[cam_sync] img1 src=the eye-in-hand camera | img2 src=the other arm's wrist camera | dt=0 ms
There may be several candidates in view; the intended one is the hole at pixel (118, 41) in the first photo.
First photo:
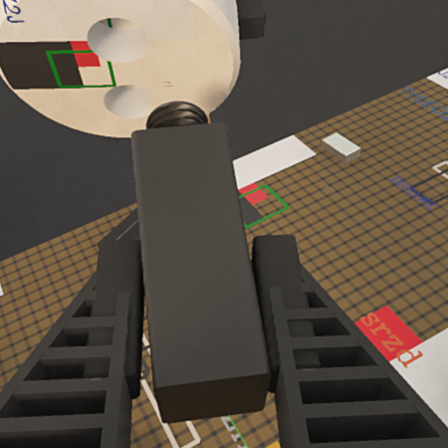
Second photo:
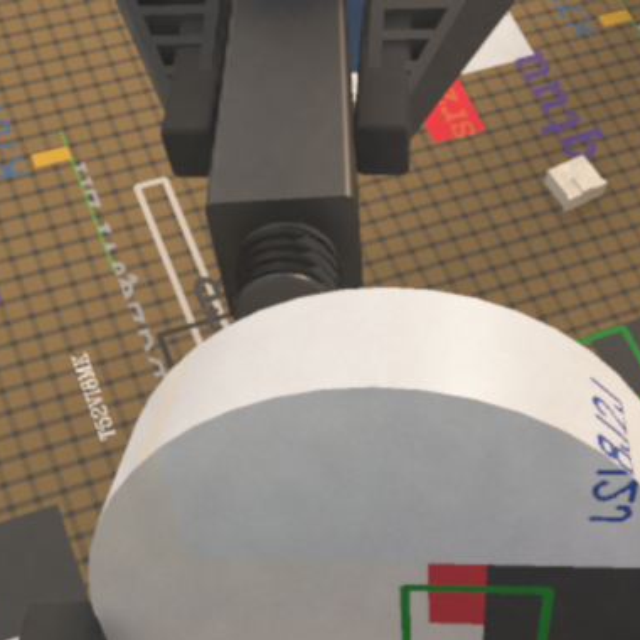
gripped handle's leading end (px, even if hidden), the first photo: (176,124)
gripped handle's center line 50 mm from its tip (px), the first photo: (199,297)
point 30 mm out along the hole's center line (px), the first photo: (114,134)
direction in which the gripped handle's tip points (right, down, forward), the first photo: [-0.13, -0.82, 0.56]
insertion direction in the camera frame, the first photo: [-0.04, -0.92, 0.39]
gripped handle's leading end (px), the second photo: (287,320)
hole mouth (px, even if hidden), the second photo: (382,452)
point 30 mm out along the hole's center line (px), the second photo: (396,319)
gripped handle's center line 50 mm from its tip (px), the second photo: (293,111)
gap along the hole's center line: 28 mm
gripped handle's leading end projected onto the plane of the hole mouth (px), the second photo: (256,444)
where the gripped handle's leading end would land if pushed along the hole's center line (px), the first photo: (175,37)
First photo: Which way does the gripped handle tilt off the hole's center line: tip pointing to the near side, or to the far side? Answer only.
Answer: far side
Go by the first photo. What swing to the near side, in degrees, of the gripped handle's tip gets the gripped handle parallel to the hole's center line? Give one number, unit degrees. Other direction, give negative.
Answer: 12
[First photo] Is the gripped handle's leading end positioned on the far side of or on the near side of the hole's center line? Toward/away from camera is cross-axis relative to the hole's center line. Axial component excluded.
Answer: near side
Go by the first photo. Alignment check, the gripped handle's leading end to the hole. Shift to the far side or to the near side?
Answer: far side
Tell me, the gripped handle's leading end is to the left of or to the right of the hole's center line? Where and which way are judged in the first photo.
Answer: right
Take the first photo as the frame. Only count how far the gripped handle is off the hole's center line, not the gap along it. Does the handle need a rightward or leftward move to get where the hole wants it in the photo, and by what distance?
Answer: Leftward, 15 mm
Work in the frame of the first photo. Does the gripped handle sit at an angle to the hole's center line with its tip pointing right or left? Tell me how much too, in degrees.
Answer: left, 4 deg
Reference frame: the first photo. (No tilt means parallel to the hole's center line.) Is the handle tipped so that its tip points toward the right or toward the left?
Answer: Its tip points toward the left.
